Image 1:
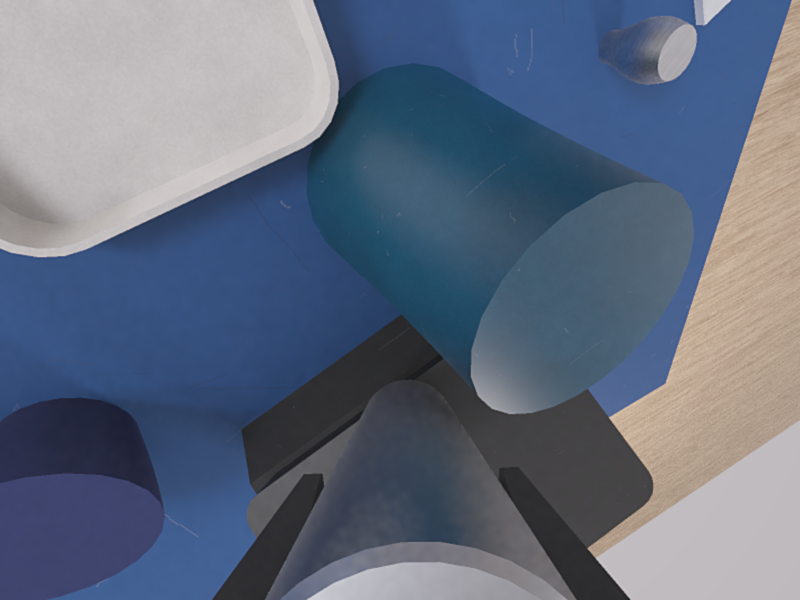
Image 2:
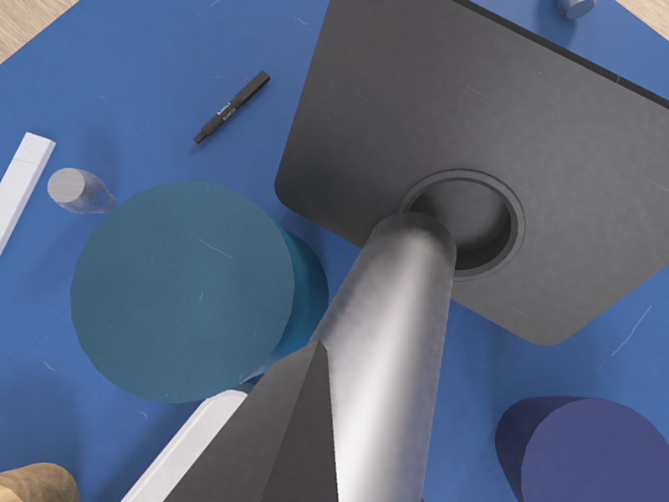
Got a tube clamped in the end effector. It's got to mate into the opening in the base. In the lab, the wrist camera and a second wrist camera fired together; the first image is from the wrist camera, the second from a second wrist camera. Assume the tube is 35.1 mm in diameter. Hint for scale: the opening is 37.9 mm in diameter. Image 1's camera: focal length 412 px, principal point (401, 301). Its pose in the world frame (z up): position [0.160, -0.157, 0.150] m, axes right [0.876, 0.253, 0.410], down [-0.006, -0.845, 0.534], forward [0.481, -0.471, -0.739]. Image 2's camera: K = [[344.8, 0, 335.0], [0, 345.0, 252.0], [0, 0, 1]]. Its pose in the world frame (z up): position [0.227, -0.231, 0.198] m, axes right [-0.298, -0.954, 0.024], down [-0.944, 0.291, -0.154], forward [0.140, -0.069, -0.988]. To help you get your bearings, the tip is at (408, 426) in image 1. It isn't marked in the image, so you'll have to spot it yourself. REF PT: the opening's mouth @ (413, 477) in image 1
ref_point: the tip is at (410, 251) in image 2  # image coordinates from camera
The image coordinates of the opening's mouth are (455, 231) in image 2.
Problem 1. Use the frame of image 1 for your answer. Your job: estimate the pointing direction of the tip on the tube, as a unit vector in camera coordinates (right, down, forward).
[0.01, 0.08, 1.00]
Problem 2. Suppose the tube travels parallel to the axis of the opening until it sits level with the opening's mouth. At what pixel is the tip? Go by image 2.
(411, 250)
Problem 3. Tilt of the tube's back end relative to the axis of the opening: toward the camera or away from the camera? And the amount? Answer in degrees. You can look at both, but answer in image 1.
Toward, 1°
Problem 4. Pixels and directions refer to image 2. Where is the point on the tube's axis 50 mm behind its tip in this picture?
(380, 337)
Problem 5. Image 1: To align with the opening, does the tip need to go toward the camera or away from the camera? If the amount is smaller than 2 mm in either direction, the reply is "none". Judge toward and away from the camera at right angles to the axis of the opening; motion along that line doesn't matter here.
Away
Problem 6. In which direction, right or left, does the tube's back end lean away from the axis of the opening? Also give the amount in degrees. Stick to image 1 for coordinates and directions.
0°
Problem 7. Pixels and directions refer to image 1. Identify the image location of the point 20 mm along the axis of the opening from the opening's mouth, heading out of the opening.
(414, 499)
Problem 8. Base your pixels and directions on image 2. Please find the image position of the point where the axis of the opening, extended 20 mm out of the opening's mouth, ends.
(452, 258)
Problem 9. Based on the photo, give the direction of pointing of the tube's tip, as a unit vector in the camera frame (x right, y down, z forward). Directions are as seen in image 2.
[0.35, -0.51, 0.79]
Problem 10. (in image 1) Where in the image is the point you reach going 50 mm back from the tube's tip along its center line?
(410, 468)
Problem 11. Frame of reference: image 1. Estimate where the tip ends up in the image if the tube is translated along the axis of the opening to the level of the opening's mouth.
(408, 425)
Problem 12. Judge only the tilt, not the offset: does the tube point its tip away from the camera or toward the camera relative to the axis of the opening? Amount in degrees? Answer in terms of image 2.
0°
